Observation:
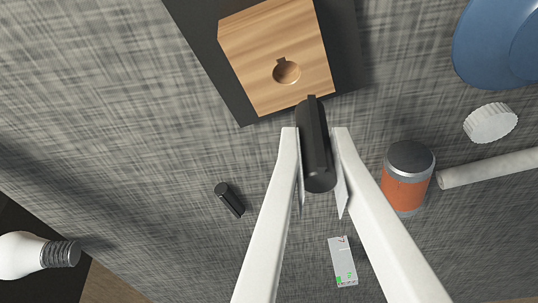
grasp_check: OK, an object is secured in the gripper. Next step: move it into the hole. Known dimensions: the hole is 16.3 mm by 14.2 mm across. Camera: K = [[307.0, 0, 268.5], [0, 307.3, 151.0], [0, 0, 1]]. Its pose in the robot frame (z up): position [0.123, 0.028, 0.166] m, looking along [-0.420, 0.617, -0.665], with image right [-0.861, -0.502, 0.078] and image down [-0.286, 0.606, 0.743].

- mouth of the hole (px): (286, 73)
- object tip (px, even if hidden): (309, 109)
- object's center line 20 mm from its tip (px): (313, 140)
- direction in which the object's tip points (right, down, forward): [0.00, -0.74, 0.67]
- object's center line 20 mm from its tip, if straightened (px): (317, 141)
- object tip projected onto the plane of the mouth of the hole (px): (300, 72)

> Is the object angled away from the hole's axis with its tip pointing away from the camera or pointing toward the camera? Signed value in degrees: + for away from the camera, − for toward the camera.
1

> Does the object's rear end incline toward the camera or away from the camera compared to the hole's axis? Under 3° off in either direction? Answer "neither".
neither

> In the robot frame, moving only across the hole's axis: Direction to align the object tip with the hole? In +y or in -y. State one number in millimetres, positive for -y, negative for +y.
-3.6

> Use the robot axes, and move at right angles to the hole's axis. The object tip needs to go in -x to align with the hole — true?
no

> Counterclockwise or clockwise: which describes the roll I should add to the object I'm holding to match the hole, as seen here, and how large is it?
Counterclockwise, 20°.

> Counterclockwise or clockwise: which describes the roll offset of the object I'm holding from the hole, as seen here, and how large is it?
Clockwise, 20°.

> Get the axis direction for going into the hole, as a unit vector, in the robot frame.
[0.00, 0.00, -1.00]

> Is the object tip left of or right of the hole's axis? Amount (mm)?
right, 6.8 mm

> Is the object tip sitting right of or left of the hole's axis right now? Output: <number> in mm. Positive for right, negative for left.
6.8

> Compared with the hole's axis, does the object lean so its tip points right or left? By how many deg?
right, 4°

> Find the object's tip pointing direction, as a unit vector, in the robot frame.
[-0.07, -0.04, -1.00]

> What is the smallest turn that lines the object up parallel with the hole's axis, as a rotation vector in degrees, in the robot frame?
[2, -4, 0]
